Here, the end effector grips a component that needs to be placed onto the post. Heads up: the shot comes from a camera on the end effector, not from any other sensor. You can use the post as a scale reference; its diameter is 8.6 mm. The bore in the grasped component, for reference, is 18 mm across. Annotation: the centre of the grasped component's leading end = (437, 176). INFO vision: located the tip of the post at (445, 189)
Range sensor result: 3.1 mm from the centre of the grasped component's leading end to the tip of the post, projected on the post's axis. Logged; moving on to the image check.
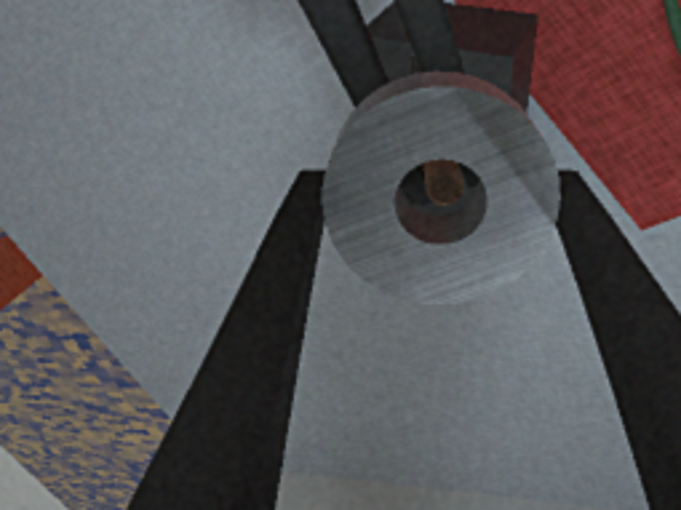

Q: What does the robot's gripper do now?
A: Shift the component 4 mm farther from the camera. Then push it straight on.
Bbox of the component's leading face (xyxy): [330, 71, 544, 270]
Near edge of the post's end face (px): (442, 175)
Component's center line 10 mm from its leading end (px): (439, 195)
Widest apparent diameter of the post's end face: 30 px
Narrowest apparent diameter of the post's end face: 28 px
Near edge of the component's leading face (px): (420, 72)
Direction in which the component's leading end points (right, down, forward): [0.01, -0.34, 0.94]
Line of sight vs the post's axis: 23 degrees
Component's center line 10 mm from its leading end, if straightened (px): (440, 195)
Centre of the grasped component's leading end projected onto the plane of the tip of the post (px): (436, 171)
